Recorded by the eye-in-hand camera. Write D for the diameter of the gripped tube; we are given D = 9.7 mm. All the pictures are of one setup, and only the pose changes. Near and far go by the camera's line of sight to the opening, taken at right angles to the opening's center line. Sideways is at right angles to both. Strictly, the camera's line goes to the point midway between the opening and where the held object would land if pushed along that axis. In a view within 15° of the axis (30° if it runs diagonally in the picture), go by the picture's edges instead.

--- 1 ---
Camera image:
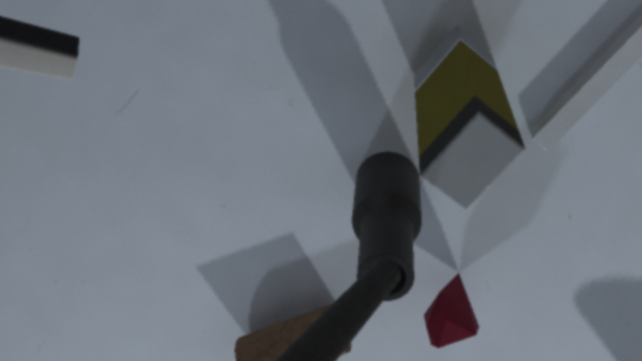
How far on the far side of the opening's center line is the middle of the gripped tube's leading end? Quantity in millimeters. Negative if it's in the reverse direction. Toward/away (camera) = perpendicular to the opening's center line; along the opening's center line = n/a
-4

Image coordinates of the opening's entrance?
(385, 278)

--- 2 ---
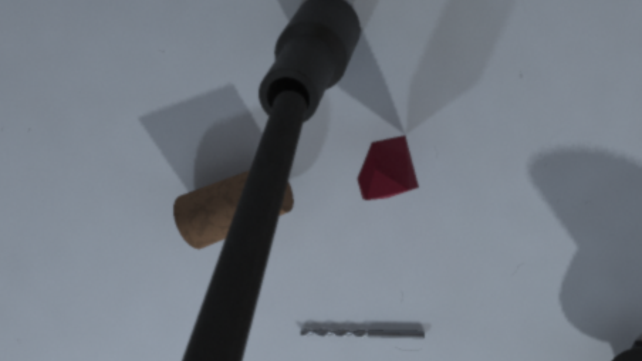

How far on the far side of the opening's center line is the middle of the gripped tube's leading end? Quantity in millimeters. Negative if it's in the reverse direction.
-2

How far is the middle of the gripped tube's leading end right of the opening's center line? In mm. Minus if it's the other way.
2

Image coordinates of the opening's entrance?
(288, 97)

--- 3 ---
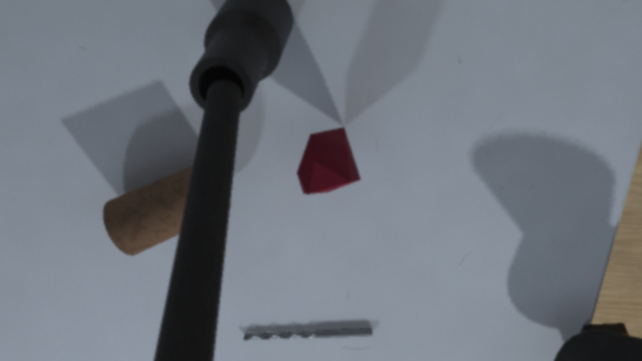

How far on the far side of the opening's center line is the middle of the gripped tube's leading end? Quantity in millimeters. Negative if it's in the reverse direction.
1

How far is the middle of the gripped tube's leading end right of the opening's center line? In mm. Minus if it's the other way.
2

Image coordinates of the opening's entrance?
(221, 87)

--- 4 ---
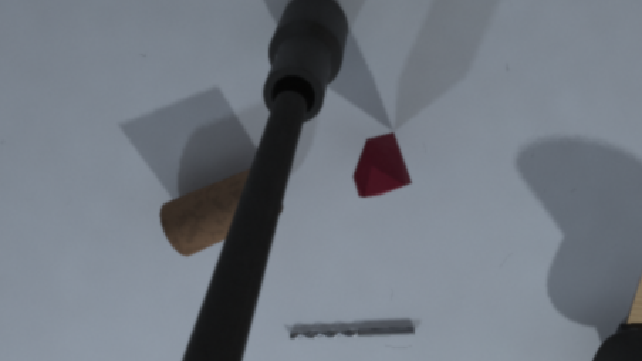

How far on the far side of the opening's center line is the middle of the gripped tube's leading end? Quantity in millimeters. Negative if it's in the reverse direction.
0

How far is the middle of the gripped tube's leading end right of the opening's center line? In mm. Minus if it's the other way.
0

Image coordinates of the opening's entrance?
(293, 96)

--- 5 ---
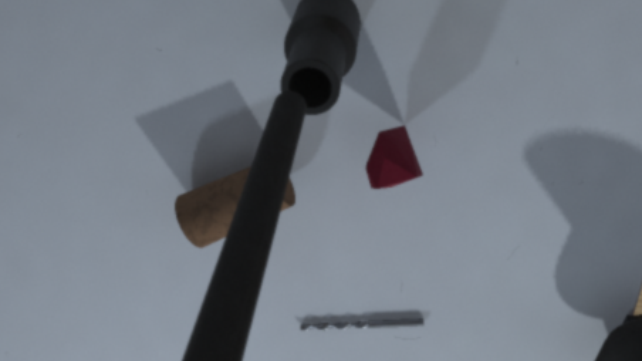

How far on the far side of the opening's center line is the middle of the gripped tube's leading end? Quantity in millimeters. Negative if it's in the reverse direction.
2

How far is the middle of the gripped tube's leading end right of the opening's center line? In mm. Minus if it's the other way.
-4

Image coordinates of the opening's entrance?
(310, 87)

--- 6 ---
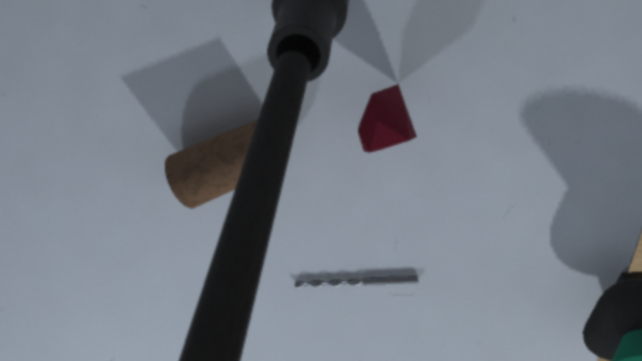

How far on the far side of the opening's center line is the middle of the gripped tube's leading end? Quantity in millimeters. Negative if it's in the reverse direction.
-2

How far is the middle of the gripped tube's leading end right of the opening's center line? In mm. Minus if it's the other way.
-1

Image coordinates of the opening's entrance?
(298, 55)

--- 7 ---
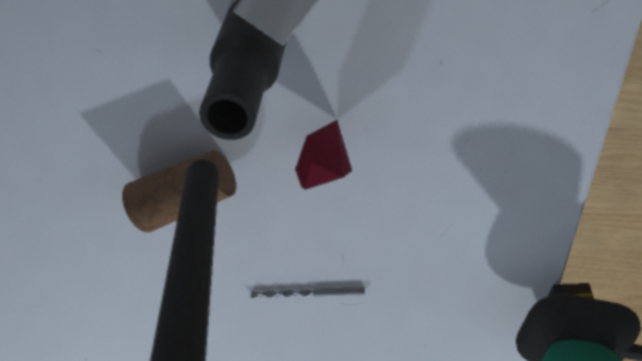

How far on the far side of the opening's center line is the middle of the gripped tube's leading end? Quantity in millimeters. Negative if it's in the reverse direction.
3

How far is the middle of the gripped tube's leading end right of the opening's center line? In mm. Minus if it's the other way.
-2

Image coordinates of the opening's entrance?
(227, 117)

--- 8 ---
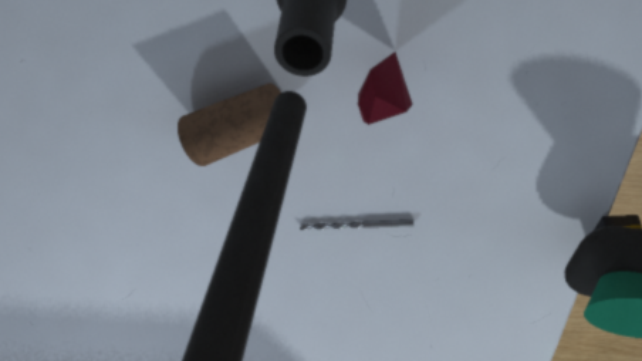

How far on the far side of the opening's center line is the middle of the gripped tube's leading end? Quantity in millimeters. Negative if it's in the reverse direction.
-1

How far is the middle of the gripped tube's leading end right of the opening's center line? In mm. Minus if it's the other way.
-1

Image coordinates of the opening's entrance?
(302, 53)
